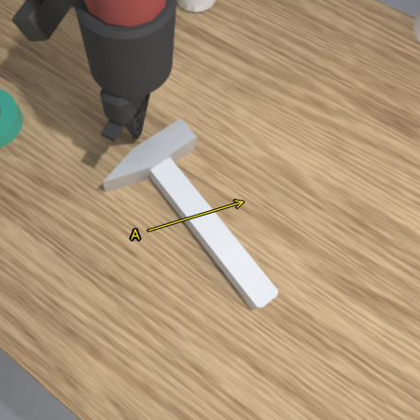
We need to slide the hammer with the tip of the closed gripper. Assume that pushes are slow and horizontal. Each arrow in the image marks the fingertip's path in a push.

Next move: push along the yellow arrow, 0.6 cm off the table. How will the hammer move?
It slides, and turns counterclockwise by about 40° (seen from above).
